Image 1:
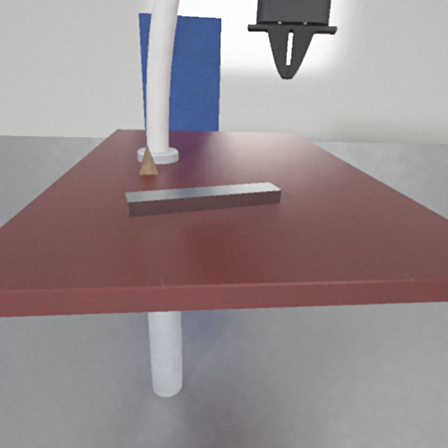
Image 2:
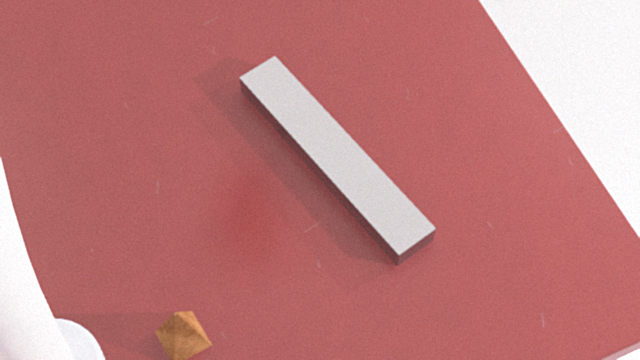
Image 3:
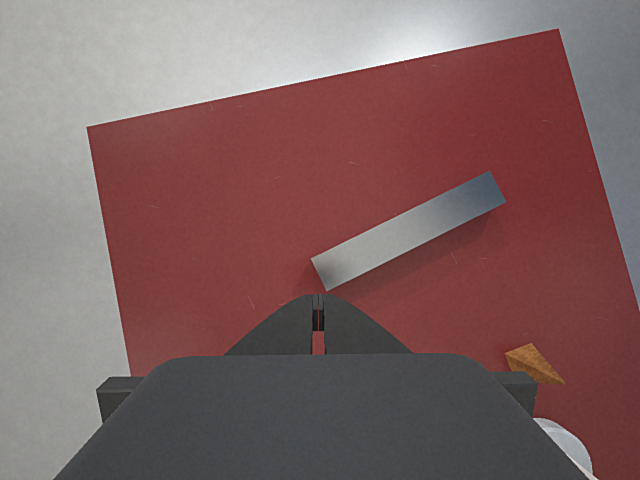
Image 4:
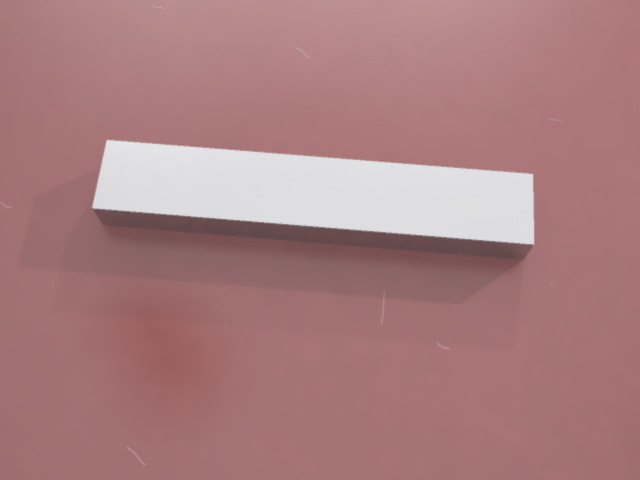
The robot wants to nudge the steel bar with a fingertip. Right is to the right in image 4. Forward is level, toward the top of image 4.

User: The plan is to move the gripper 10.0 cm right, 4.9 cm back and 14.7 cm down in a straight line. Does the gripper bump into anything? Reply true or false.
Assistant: false
